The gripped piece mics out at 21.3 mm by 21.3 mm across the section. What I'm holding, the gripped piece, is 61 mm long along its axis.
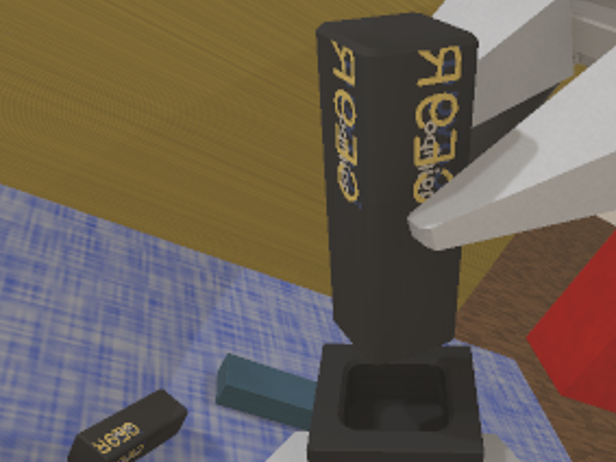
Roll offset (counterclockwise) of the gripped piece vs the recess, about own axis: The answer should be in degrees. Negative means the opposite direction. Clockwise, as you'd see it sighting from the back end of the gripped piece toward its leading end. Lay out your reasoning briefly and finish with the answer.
Across its leading end, its midline runs from [353, 342] to [430, 319]
Matched to the recess, that would run from [349, 330] to [436, 331]
So it's rolled about 29° counterclockwise
So: 29

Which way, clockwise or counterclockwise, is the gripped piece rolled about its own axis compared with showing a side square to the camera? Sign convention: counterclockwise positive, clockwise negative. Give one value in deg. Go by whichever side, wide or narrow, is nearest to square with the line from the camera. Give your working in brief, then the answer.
Across its leading end, its midline runs from [353, 342] to [430, 319]
Square to the camera, that would run from [349, 330] to [436, 331]
So it's rolled about 29° counterclockwise
So: 29

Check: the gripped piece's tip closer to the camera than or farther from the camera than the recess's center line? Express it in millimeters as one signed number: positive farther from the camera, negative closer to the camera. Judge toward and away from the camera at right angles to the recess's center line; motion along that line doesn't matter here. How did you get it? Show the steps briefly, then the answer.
Leading end at [392, 330], recess at [396, 392]
Gap along the axis ≈ 15.6 mm
Pushed straight in, it lands at [392, 383]
Its miss has a component of 8.0 px farther from the camera
Scale that way ≈ 2.75 px/mm
Offset = 8.0 / 2.75 = 2.9 mm
So: 2.9
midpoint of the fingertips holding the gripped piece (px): [376, 202]
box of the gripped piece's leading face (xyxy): [335, 298, 452, 367]
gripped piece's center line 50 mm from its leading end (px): [394, 97]
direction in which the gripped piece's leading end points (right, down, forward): [0.00, 0.77, 0.64]
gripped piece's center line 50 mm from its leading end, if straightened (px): [394, 97]
